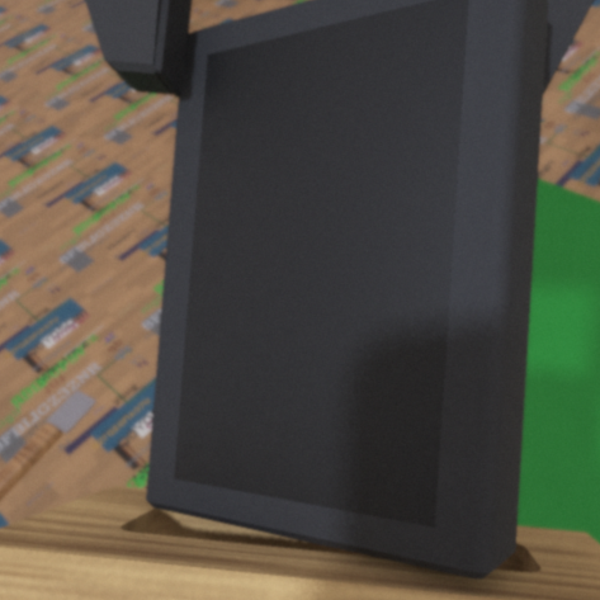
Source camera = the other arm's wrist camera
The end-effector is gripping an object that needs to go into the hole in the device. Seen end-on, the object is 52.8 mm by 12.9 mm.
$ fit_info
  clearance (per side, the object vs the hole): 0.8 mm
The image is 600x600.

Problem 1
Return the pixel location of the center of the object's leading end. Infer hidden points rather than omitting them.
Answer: [314, 530]
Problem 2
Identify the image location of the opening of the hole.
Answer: [333, 536]
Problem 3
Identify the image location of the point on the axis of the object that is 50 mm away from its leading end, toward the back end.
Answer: [340, 167]
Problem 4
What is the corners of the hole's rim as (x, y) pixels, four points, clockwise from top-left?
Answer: [112, 530], [159, 505], [522, 542], [545, 574]
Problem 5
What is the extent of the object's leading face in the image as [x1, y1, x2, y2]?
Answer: [150, 496, 508, 580]
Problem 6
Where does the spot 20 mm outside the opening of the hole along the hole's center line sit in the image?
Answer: [348, 391]
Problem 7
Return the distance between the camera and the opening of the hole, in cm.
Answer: 8.6 cm
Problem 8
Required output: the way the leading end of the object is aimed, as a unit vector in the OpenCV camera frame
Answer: [-0.07, 1.00, -0.03]
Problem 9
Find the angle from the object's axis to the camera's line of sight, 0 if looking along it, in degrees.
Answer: 75.6°
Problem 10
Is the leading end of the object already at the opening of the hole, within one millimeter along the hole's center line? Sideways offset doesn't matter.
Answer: Yes
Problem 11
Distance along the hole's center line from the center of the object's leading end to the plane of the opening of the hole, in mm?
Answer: 1 mm
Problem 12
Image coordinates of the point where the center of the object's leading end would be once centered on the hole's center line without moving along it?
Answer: [334, 530]
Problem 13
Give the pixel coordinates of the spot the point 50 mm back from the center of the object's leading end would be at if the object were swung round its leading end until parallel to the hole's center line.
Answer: [350, 167]
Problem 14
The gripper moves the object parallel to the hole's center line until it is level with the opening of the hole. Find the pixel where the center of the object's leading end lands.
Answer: [313, 536]
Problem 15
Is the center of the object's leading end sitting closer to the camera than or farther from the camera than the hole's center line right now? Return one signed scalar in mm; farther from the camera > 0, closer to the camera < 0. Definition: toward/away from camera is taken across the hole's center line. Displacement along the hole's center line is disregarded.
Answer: 0
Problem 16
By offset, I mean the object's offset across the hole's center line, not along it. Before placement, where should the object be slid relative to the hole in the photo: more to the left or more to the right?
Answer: It should be slid more to the right.
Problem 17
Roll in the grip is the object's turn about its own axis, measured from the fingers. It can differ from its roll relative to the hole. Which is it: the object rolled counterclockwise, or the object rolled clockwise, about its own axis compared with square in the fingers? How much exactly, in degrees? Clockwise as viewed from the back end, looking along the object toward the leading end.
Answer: Clockwise, 25.6°
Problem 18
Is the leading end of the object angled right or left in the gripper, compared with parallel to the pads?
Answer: Right
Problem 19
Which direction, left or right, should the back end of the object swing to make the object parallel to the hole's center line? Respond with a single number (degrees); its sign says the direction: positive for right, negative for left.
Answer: 1.6
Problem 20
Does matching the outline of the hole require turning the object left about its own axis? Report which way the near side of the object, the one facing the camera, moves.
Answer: No
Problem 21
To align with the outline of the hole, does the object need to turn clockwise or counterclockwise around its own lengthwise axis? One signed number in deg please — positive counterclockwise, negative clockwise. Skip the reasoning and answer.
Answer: 25.6
